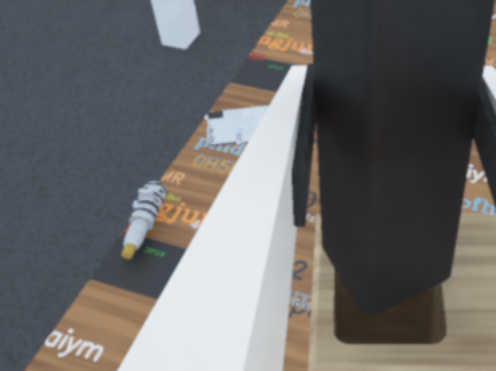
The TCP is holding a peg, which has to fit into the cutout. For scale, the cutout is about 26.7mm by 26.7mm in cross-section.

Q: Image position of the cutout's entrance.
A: [388, 293]
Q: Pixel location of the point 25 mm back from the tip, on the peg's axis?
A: [388, 192]
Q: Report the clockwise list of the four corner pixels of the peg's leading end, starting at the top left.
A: [317, 240], [402, 203], [457, 275], [365, 319]
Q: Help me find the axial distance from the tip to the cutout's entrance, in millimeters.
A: 2.1 mm
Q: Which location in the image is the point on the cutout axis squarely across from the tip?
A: [388, 288]
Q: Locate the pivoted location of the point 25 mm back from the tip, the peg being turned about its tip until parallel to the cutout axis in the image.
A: [388, 192]
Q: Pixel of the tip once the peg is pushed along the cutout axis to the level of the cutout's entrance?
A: [385, 262]
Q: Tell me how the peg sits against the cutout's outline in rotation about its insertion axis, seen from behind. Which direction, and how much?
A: Counterclockwise, 28 degrees
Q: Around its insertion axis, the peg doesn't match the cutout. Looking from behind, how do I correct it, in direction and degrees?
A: Clockwise by 28°
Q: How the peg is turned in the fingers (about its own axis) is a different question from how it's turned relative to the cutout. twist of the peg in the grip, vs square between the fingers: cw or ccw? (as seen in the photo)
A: ccw
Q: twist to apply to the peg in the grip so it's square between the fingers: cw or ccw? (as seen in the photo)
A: cw
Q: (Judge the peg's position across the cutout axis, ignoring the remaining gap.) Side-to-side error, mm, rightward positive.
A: -1.2 mm
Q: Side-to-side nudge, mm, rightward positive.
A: 1.2 mm
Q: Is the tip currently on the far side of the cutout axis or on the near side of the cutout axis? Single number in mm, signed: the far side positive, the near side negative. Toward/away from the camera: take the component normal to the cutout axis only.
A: 9.0
